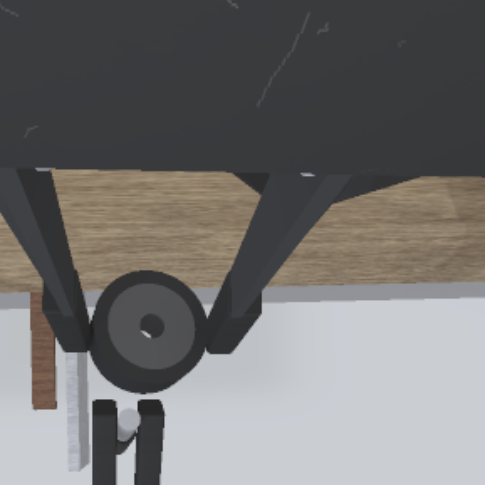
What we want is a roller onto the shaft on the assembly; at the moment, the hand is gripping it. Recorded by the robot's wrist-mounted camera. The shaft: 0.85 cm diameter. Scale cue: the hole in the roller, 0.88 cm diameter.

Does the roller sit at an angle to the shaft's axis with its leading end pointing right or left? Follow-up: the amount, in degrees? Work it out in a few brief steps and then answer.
Leading end at [141, 341]
10 mm back along its center line: [147, 333]
If it were straight, that would be at [143, 333]
The difference has a component of 3.3 px right
At about 2.76 px/mm, that's 3.3 / 2.76 = 1.2 mm
Its rear end leans asin(1.2 / 10) = 7° that way, so its leading end points left
So: Left, 7°
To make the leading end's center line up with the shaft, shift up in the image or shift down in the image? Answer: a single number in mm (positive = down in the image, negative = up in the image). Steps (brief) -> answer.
Leading end at [141, 341], shaft at [129, 419]
Gap along the axis ≈ 2.5 mm
Pushed straight on, it lands at [140, 343]
Its miss has a component of 75.8 px up in the image
Scale that way ≈ 2.57 px/mm
Offset = 75.8 / 2.57 = 29.5 mm
So: 29.5
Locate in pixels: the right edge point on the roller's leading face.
[192, 345]
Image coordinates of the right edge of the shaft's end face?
[140, 419]
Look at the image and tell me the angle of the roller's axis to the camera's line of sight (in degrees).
22°
